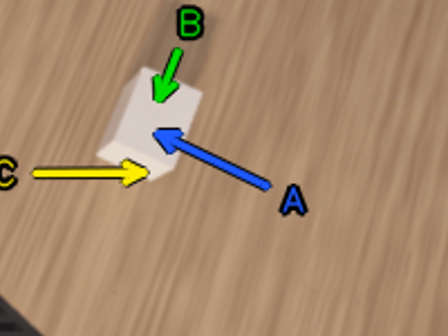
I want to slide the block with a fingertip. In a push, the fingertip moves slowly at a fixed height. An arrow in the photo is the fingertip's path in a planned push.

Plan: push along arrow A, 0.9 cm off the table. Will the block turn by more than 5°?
No
